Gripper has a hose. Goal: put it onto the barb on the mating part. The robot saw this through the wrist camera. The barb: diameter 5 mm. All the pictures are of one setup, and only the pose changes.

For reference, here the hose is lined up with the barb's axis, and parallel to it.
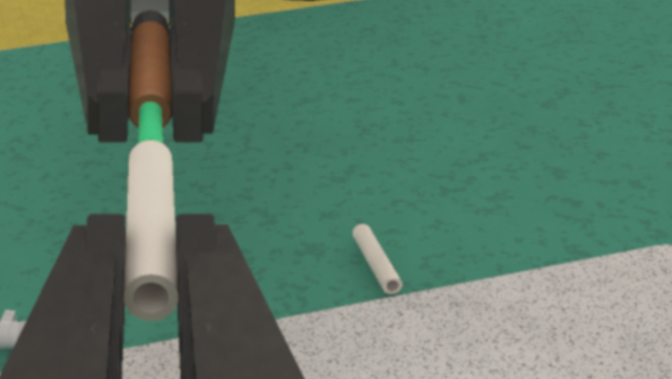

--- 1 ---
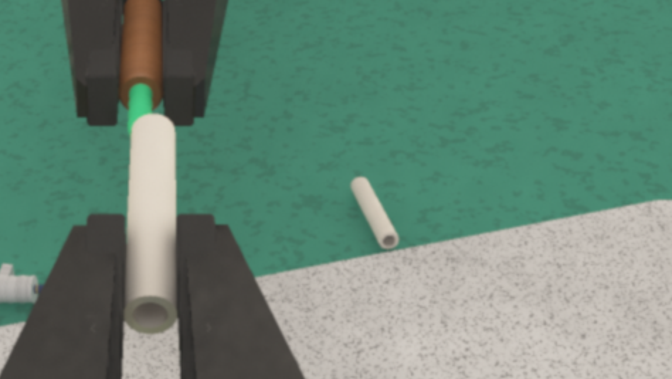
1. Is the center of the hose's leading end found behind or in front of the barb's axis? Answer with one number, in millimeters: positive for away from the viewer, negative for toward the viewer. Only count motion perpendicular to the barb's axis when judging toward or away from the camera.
-2.8
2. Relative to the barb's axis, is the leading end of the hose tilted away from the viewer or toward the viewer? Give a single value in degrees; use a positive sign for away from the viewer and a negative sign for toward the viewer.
-7.4
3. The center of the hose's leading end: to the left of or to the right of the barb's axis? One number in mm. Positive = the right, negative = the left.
+2.6
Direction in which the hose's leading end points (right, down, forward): [0.01, -0.56, 0.83]

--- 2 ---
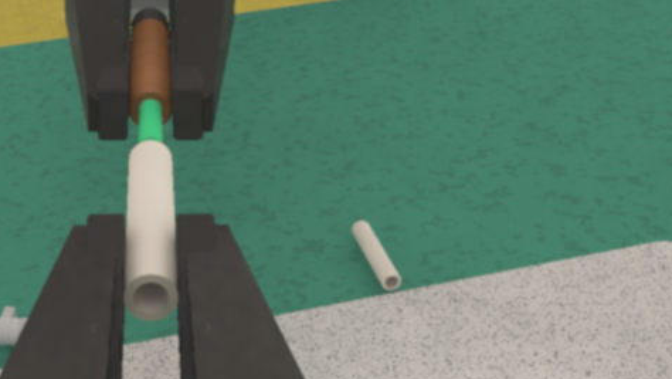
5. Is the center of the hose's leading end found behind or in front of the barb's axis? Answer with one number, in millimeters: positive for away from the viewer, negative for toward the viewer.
+0.2
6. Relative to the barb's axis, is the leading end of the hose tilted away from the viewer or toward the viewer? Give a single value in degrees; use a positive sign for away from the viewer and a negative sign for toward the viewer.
+0.2
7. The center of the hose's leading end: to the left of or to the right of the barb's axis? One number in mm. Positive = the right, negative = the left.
0.0
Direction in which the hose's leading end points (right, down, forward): [-0.01, -0.38, 0.92]

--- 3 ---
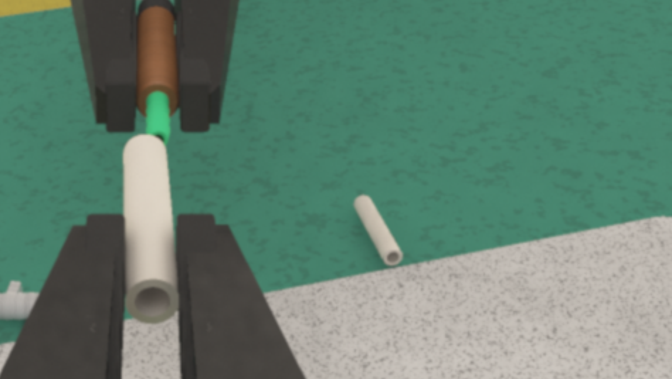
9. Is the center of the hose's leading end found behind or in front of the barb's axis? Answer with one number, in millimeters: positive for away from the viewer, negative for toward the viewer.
-1.5
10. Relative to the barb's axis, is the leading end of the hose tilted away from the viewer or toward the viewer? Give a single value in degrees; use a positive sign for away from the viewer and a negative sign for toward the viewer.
-0.1
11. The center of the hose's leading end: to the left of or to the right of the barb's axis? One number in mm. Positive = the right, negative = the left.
-2.7
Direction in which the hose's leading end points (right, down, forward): [-0.03, -0.42, 0.91]

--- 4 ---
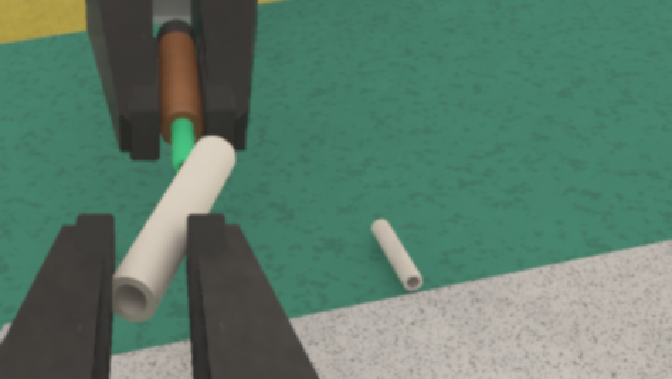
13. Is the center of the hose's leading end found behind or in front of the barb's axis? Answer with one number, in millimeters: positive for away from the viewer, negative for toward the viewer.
-4.3
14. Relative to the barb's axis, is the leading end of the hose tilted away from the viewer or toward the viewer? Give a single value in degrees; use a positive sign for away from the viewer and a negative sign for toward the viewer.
-0.2
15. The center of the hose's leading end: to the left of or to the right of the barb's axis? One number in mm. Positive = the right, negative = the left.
+6.1
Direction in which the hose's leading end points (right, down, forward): [0.32, -0.41, 0.86]

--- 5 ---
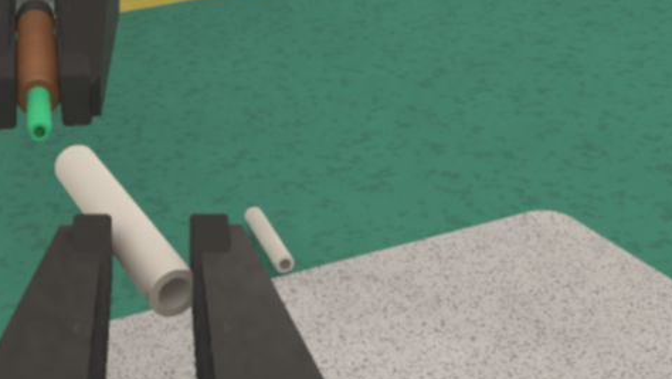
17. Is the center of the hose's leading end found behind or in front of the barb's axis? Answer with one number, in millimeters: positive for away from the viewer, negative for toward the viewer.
+2.7
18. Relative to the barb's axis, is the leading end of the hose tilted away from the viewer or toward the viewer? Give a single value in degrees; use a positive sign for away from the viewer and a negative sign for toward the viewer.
-0.5
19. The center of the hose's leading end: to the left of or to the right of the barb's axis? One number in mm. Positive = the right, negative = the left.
+6.5
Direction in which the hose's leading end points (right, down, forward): [-0.38, -0.35, 0.85]
